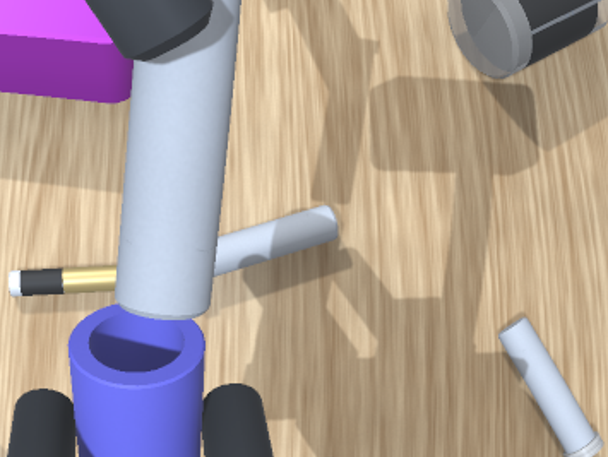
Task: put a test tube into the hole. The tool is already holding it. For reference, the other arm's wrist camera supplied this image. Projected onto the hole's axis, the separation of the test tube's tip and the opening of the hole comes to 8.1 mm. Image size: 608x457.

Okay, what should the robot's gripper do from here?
Tilt the test tube's rear end 6° left and 19° closer to the camera, pivoting on its tip. Move the test tube 4.1 mm left and 1.5 mm farther from the camera. Then push it straight in.
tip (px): [161, 306]
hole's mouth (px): [136, 340]
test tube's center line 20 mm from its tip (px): [174, 178]
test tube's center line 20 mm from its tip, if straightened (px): [161, 193]
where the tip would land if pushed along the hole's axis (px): [161, 346]
